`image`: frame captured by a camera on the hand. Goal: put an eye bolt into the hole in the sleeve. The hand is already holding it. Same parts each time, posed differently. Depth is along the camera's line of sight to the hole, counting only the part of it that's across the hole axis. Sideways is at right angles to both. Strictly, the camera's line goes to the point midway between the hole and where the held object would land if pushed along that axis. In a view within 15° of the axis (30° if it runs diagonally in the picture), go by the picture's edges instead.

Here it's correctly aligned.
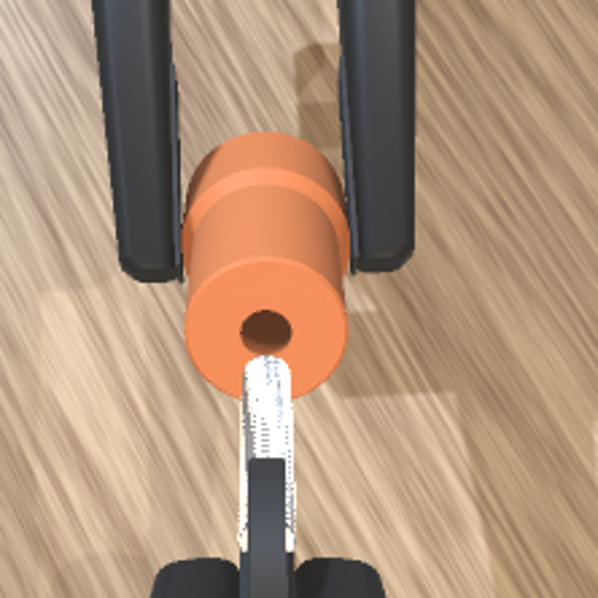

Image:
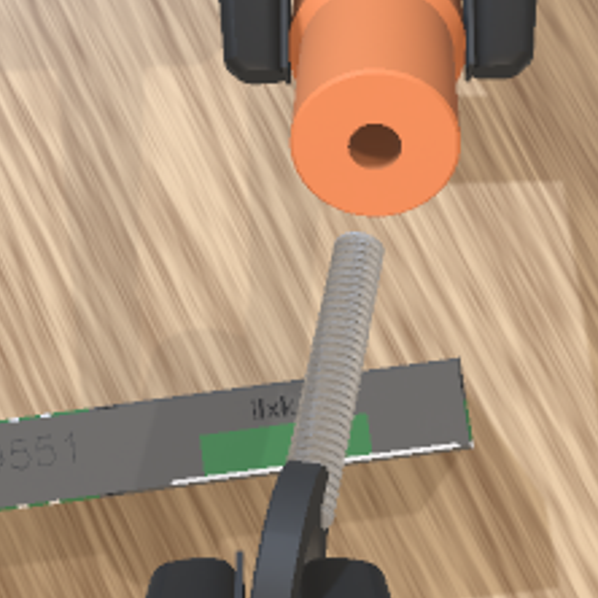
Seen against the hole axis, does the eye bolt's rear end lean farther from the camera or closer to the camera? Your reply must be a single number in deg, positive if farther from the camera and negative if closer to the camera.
+18
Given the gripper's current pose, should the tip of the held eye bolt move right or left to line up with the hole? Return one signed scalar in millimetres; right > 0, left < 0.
+1
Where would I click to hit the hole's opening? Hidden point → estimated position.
(374, 146)
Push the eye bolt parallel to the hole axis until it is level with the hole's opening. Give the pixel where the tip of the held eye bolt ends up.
(362, 153)

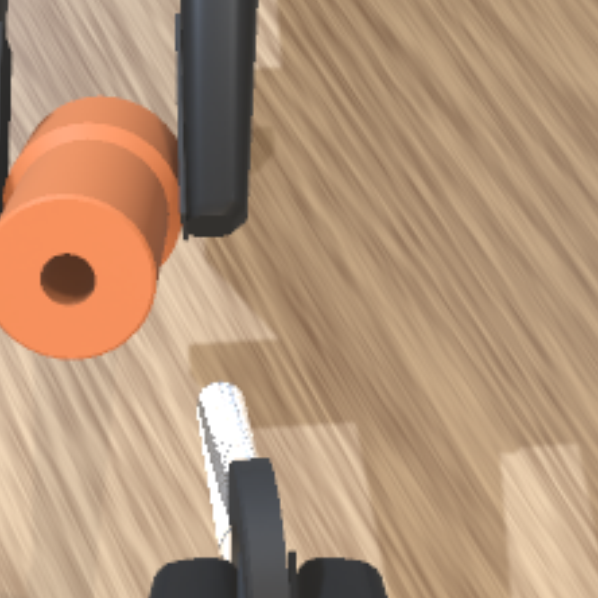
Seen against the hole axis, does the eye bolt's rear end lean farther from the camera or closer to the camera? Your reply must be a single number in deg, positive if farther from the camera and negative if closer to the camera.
-1
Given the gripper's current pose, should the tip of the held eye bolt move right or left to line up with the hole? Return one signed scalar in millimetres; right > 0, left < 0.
-18
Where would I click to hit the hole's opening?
(67, 279)
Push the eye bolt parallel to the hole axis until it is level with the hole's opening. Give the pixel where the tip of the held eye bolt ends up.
(220, 399)

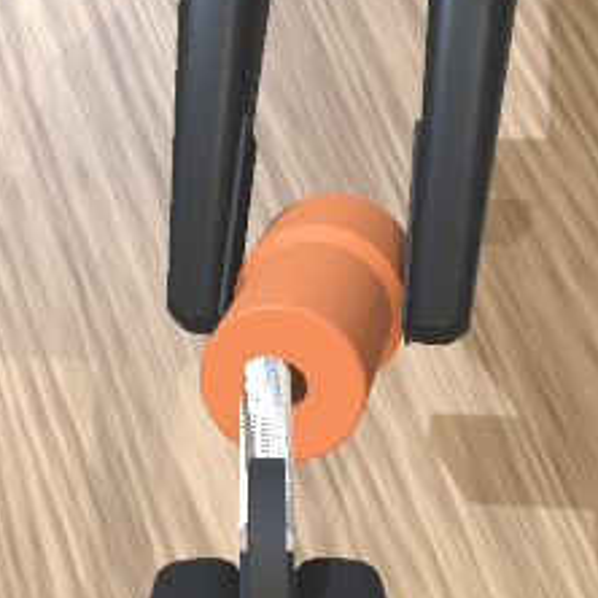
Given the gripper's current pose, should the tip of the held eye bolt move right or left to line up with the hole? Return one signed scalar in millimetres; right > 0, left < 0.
+2
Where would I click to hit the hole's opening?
(281, 385)
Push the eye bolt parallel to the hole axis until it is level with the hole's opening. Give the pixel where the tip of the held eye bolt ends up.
(272, 363)

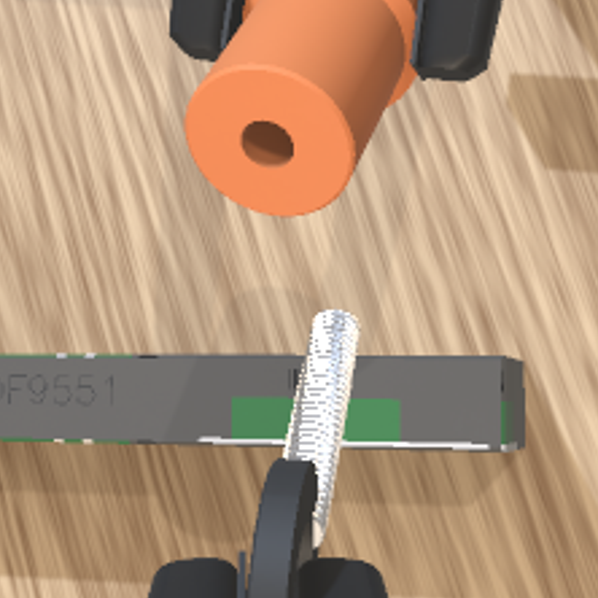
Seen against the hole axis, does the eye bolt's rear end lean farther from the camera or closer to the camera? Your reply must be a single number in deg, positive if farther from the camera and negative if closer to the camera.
-6
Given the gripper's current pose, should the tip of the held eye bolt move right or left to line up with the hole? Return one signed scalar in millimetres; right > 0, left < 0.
-14
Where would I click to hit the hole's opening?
(267, 144)
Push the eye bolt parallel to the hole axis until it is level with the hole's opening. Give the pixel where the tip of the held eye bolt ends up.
(355, 283)

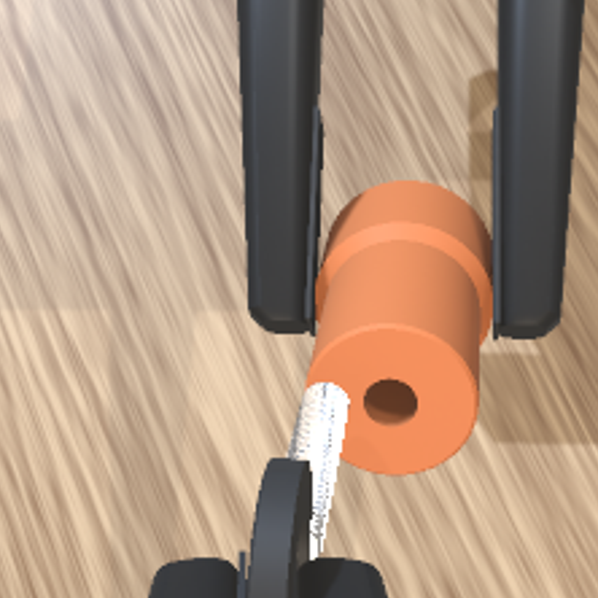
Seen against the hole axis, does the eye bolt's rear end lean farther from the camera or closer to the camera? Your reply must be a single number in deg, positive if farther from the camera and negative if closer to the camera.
-5
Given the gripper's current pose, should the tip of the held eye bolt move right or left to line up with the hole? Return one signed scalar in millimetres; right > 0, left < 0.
+7
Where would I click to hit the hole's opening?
(390, 403)
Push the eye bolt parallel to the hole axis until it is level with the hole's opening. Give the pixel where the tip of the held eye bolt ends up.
(326, 398)

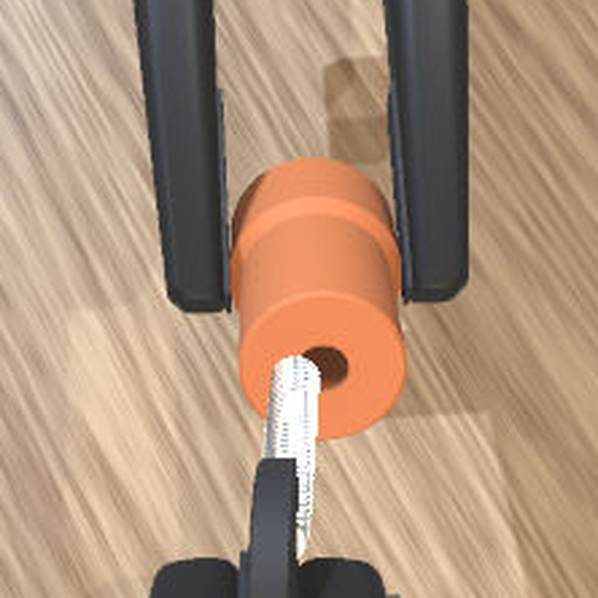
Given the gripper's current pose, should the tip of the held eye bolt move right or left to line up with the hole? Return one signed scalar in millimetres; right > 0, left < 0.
+3
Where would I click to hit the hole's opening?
(322, 369)
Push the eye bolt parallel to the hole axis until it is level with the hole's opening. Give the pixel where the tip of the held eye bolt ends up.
(294, 354)

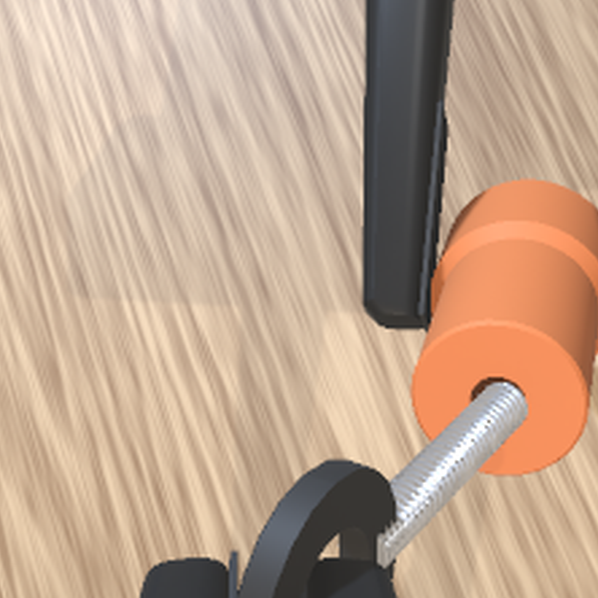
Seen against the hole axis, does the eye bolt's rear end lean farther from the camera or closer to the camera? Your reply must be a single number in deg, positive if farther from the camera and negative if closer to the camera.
+2
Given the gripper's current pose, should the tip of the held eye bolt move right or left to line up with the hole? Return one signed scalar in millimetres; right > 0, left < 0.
-1
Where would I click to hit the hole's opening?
(498, 401)
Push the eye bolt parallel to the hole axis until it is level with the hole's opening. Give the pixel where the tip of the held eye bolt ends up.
(509, 389)
